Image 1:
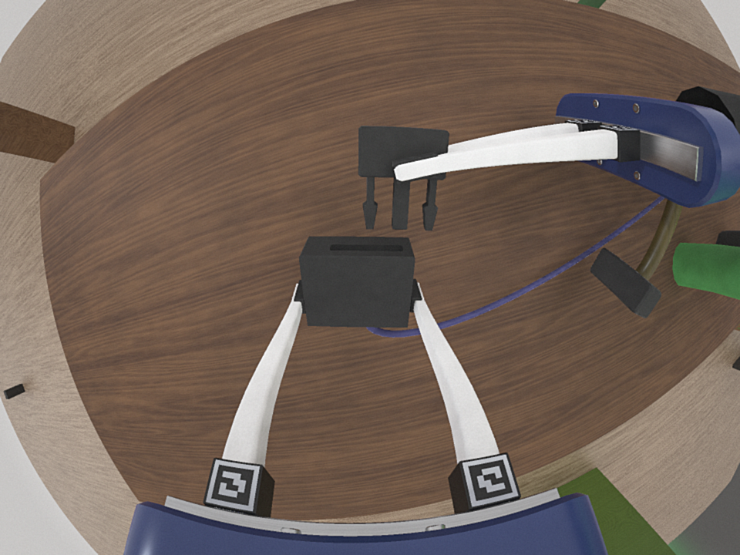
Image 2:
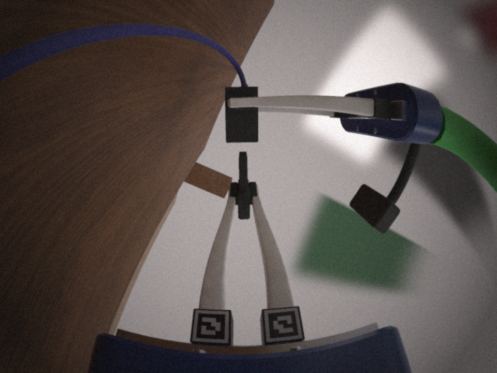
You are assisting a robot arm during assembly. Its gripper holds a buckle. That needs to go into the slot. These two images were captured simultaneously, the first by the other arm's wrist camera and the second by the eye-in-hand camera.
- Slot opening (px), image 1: x=366, y=247
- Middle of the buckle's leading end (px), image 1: x=399, y=227
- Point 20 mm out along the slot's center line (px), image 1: x=366, y=208
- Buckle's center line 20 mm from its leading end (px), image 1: x=401, y=187
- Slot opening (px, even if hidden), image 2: x=245, y=140
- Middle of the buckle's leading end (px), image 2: x=242, y=154
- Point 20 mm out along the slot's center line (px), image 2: x=245, y=162
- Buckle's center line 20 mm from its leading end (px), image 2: x=243, y=178
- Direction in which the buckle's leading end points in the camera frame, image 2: [-0.01, -0.95, -0.31]
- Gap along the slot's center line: 10.1 mm
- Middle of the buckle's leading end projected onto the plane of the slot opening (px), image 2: x=242, y=141
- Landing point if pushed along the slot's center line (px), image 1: x=397, y=246

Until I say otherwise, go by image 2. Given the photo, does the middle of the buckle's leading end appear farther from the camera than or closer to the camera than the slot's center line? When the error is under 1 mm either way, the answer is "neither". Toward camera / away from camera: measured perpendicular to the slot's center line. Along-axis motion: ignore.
Closer

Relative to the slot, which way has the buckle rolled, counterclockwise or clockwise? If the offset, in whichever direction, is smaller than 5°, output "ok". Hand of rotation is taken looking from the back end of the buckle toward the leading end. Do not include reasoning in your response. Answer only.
ok

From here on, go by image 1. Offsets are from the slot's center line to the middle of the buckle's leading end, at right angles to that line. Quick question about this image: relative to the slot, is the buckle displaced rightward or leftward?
It's displaced rightward.
